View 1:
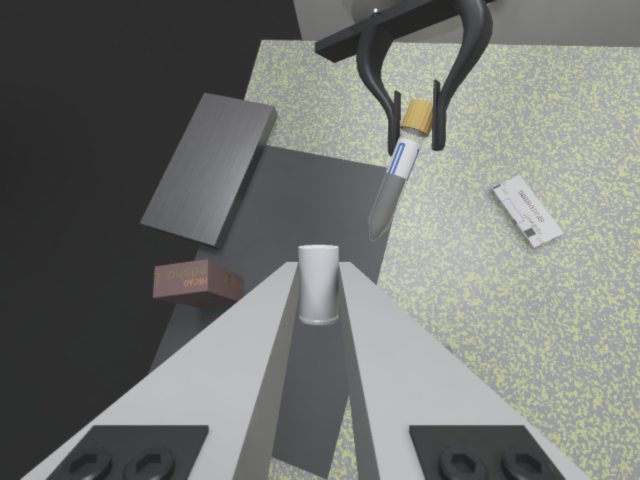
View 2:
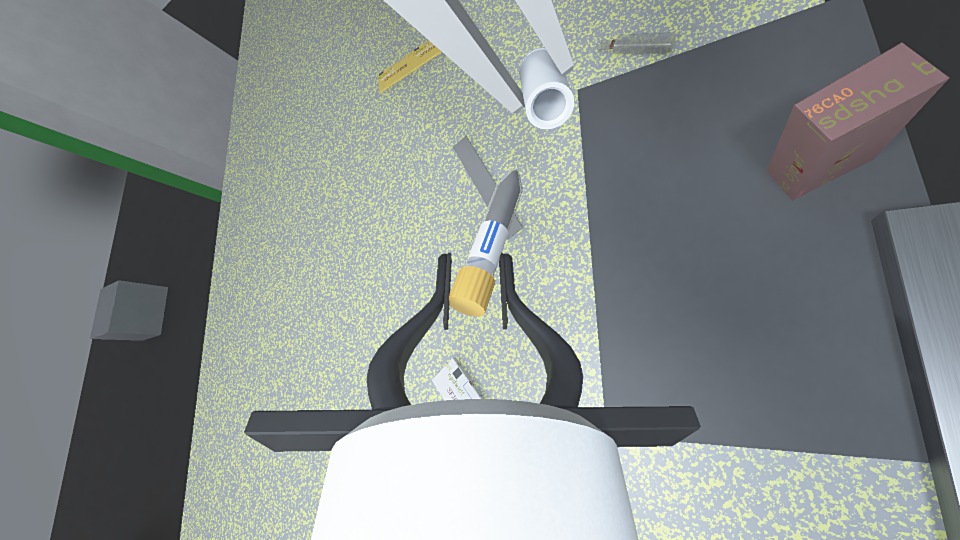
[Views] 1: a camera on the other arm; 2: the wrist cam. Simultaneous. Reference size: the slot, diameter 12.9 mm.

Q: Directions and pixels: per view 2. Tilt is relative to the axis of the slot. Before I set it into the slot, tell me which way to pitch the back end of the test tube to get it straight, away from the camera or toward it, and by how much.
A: Toward the camera by 4.1°
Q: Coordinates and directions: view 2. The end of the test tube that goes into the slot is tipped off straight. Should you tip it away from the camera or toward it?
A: away
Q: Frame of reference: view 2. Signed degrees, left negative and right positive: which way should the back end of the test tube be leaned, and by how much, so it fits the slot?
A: +19.9°
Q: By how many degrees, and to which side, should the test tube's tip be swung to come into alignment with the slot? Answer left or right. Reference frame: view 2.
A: 19.9 degrees, left
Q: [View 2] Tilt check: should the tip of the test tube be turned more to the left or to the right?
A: left
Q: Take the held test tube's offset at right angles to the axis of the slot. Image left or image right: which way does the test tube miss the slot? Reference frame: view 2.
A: Image left
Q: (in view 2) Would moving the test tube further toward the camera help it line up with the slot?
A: Yes
